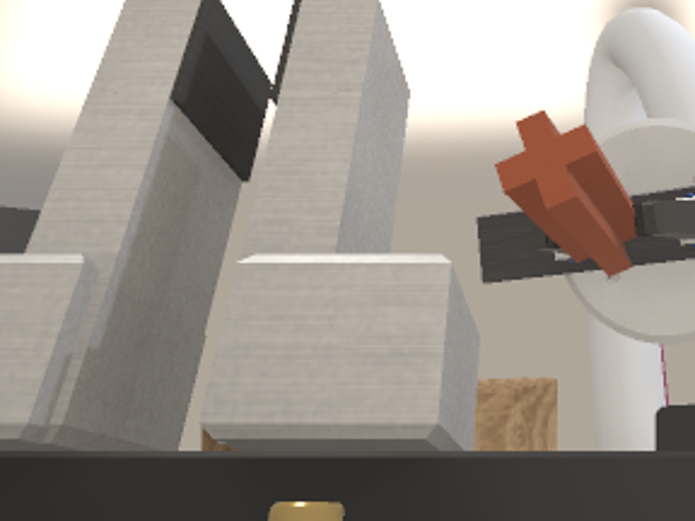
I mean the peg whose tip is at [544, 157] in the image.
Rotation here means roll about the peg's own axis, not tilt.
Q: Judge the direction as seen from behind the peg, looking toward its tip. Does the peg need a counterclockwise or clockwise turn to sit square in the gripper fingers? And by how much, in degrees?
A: 18 degrees counterclockwise

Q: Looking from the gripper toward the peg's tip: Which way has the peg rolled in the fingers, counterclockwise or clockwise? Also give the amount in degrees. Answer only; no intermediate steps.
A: 18 degrees clockwise

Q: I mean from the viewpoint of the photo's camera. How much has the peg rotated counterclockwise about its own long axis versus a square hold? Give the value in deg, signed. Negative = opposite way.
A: 18

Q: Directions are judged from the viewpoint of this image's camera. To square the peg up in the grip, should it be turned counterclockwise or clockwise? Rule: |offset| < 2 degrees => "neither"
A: clockwise
